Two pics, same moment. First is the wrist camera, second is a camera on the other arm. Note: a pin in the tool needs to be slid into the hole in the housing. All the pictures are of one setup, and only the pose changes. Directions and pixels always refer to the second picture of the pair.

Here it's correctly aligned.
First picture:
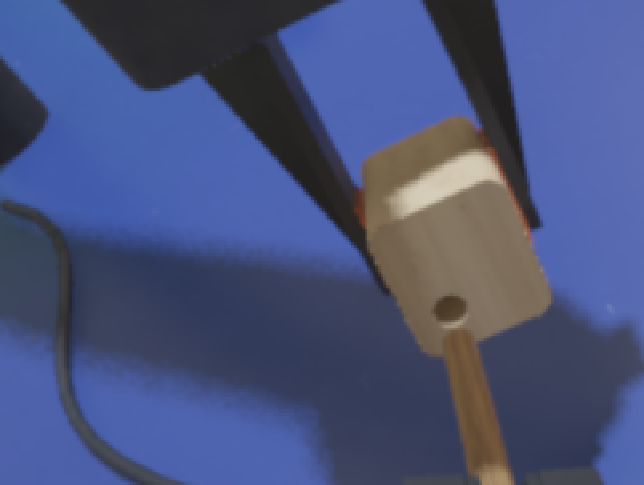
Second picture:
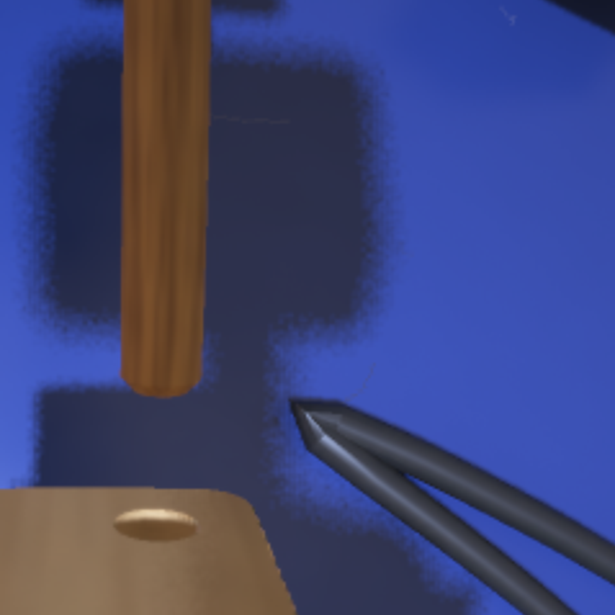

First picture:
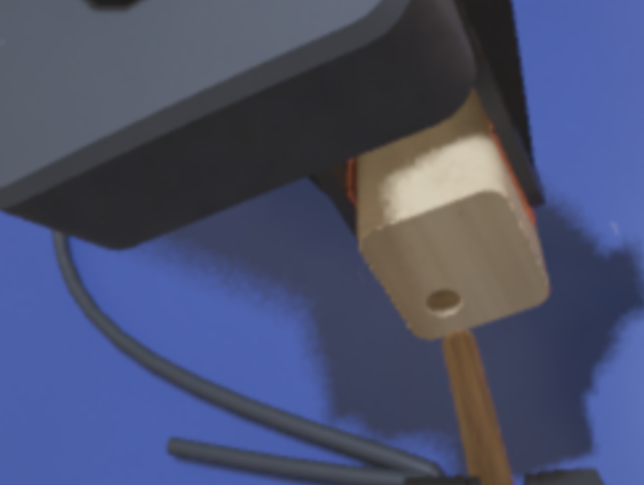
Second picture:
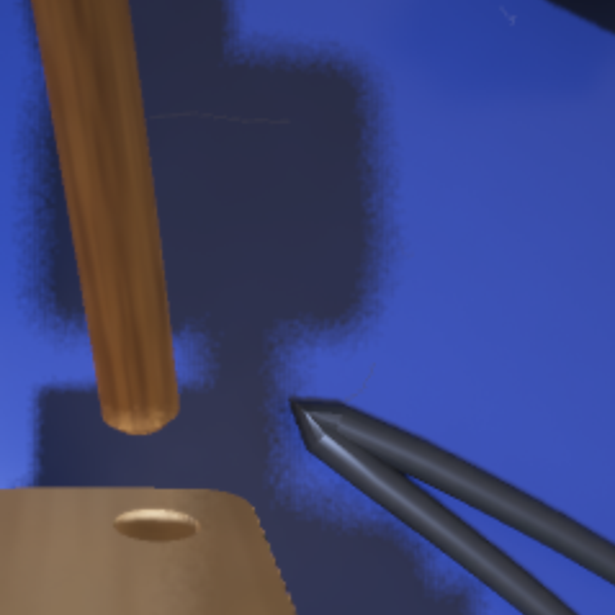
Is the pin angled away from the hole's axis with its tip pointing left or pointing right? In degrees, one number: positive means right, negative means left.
7
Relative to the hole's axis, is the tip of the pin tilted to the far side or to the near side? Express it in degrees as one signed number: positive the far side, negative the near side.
16
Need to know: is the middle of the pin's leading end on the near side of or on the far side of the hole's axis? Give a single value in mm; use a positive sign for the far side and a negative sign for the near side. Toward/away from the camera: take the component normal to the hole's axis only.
3
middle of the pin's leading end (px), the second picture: [142, 421]
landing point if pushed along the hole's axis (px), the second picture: [140, 513]
